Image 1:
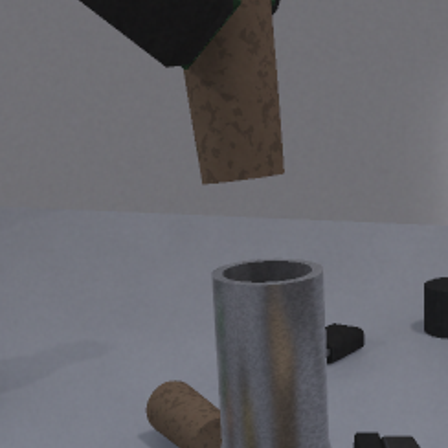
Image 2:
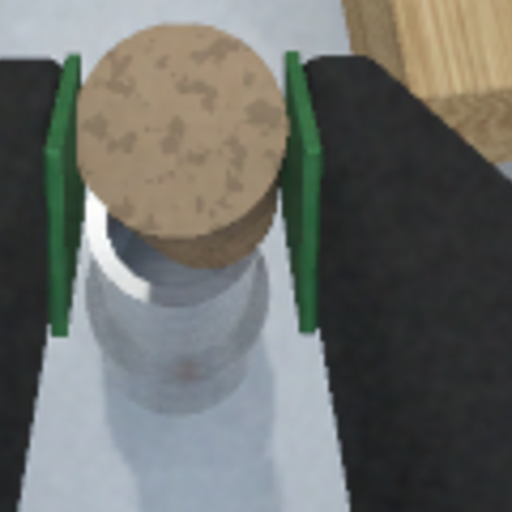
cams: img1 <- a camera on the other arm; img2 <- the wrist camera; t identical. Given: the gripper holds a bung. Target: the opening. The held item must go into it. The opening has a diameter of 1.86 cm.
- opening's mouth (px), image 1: (267, 271)
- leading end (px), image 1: (243, 178)
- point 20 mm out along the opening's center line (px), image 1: (262, 175)
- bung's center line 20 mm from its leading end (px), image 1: (231, 77)
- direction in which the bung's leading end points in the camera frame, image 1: [0.13, 0.98, 0.14]
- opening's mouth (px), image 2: (175, 214)
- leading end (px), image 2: (206, 194)
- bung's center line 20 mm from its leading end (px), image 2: (193, 161)
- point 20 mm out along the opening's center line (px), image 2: (174, 170)
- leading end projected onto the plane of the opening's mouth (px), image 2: (204, 236)
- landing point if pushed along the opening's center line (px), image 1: (248, 275)
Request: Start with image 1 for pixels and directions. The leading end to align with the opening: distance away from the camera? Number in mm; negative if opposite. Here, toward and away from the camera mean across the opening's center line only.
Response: 2.5
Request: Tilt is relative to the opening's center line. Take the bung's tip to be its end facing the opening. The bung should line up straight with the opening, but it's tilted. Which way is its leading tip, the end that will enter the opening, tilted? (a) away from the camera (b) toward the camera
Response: b
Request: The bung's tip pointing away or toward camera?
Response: toward
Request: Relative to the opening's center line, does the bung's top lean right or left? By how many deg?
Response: 4° left
